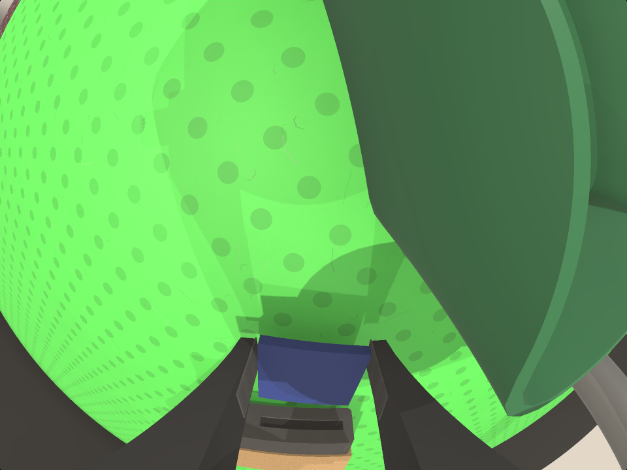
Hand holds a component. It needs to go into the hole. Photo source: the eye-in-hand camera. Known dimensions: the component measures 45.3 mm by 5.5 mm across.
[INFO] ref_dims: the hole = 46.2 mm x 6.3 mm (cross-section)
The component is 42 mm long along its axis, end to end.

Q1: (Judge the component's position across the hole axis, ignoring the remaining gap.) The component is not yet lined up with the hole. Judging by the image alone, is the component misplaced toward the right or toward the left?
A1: Toward the right
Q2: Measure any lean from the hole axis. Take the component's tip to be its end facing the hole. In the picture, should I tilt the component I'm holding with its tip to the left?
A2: No
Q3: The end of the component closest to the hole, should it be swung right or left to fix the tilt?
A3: It should be swung right.
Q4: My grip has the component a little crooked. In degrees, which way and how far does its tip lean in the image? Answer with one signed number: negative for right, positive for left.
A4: 6.6°
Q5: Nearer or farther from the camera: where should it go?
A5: nearer
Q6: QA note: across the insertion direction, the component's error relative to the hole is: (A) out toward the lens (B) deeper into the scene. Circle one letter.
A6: B
